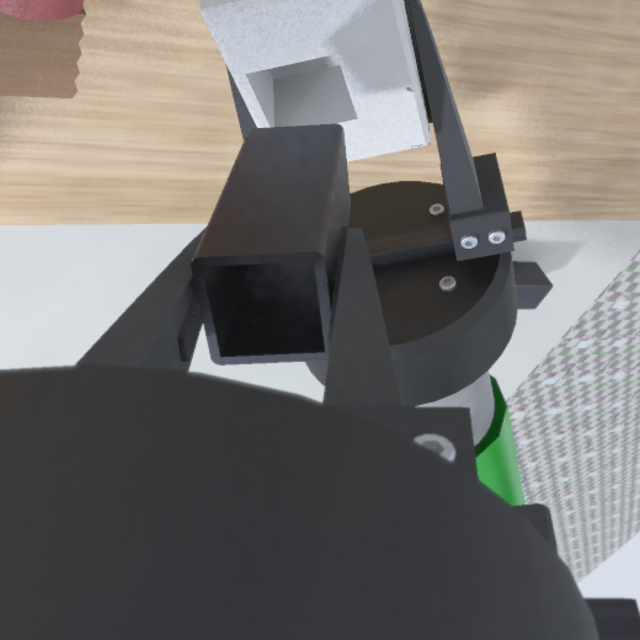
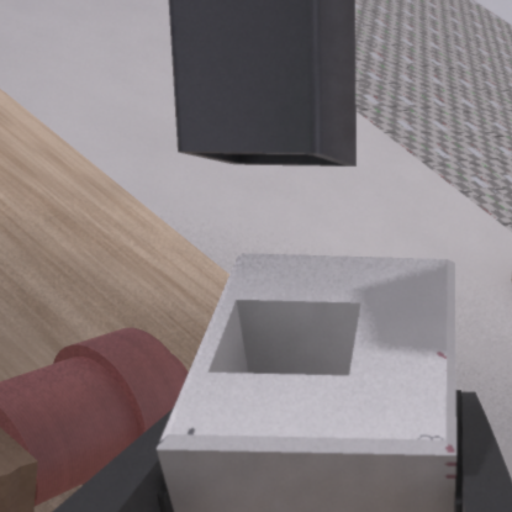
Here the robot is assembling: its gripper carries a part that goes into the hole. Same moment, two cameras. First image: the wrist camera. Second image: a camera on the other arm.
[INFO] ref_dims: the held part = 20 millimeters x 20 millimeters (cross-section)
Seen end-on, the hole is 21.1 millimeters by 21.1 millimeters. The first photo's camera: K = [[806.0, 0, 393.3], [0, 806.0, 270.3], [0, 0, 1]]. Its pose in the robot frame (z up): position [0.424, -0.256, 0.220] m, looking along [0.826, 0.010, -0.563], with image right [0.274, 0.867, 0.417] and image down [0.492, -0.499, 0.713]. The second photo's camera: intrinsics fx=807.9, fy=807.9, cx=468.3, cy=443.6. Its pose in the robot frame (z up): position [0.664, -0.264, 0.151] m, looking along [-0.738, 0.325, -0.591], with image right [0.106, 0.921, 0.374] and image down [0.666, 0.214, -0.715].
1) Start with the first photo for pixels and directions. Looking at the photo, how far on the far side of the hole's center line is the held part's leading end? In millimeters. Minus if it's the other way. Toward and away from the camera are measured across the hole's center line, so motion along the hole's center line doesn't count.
-4.7
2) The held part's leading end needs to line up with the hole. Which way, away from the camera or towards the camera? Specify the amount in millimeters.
away, 4.7 mm
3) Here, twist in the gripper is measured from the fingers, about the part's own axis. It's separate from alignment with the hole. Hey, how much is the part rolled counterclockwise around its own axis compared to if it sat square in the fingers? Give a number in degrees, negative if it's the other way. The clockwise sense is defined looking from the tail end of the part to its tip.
+4.2
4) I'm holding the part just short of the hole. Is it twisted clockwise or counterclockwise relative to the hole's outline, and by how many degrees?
Clockwise, 8.8 degrees.
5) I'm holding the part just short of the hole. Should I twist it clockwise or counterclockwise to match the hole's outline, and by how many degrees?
Counterclockwise, 8.8 degrees.
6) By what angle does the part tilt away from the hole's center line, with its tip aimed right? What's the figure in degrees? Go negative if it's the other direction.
+6.6
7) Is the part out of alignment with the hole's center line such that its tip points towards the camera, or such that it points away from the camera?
away
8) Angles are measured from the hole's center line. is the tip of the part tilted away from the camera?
yes
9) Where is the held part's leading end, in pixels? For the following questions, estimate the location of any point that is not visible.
(300, 171)
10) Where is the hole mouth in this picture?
(303, 97)
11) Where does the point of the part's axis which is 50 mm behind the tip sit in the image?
(268, 299)
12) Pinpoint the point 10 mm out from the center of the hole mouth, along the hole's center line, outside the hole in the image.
(305, 128)
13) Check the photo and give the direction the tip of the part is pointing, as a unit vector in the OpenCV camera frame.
[0.00, -0.51, 0.86]
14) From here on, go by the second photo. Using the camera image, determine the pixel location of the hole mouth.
(289, 335)
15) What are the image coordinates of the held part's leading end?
(273, 159)
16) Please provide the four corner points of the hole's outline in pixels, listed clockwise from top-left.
(236, 299), (361, 302), (349, 375), (207, 372)
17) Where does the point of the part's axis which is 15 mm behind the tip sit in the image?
(269, 45)
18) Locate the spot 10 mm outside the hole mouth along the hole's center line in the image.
(282, 279)
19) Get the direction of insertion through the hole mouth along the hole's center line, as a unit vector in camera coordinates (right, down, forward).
[-0.04, 0.76, 0.65]
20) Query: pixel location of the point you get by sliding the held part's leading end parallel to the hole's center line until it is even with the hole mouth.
(291, 318)
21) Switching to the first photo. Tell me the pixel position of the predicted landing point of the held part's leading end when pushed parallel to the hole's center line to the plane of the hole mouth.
(296, 82)
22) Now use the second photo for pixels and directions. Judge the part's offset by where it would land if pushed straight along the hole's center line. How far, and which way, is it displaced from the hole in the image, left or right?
0.7 mm right
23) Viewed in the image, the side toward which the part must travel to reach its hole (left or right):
Left
